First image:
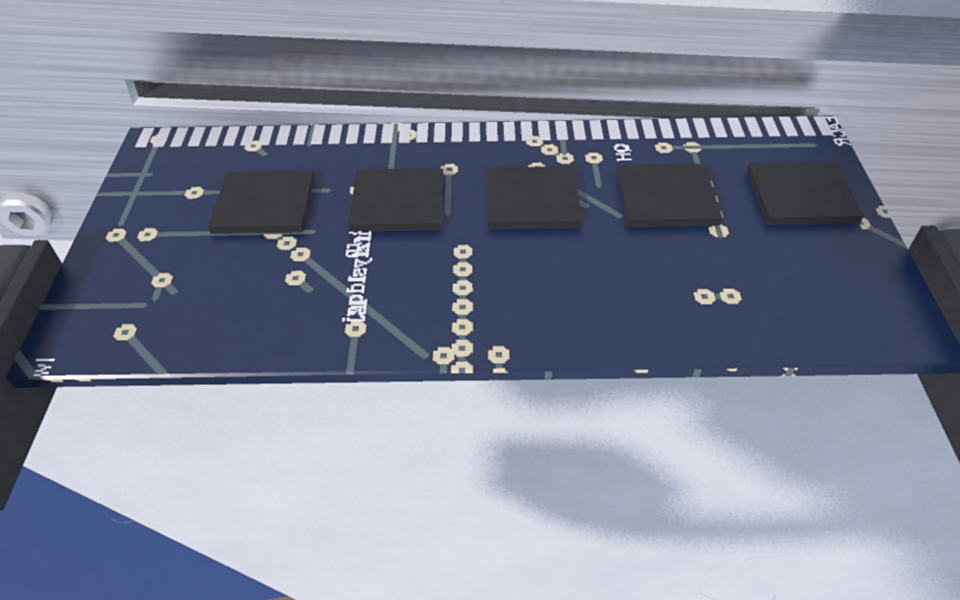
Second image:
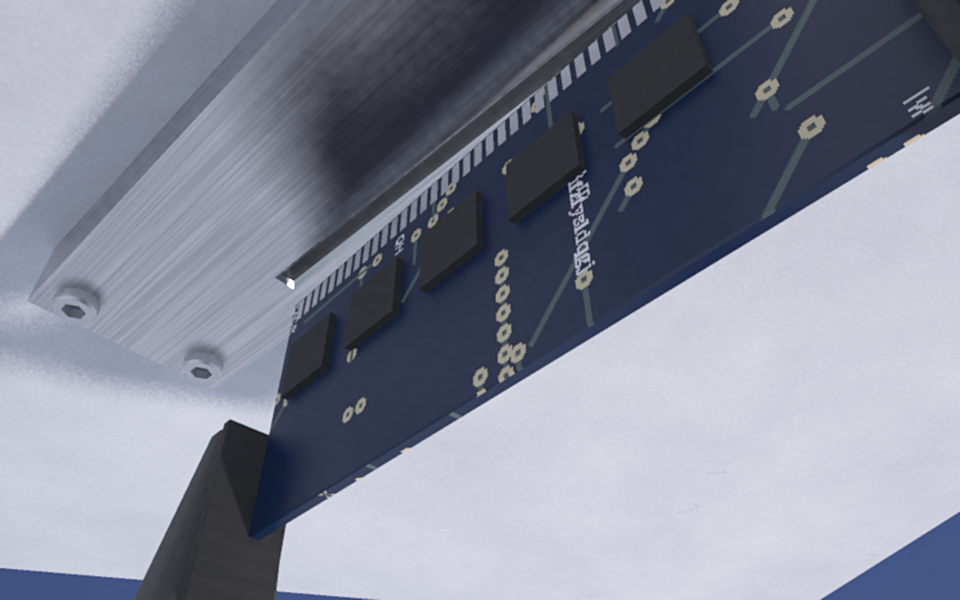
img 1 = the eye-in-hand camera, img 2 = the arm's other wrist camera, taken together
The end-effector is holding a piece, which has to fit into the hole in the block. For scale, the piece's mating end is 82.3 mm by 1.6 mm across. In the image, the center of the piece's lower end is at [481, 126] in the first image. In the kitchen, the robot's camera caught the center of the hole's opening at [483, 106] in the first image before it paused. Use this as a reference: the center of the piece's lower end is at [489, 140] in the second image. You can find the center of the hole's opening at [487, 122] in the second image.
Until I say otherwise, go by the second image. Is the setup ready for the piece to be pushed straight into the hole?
No. Roll the piece 3.8° clockwise, as seen from its back end. Then push it straight in.
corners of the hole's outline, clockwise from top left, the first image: [143, 85], [811, 111], [804, 126], [148, 101]
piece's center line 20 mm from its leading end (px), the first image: [483, 244]
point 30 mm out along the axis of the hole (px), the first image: [486, 289]
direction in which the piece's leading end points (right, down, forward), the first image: [-0.01, -0.75, 0.66]
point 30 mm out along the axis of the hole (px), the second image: [492, 305]
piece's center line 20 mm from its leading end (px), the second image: [492, 259]
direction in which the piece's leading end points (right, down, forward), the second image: [-0.01, -0.75, 0.66]
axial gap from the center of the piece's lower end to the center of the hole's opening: 3.9 mm
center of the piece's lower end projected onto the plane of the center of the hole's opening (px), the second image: [489, 121]
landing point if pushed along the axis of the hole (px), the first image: [481, 106]
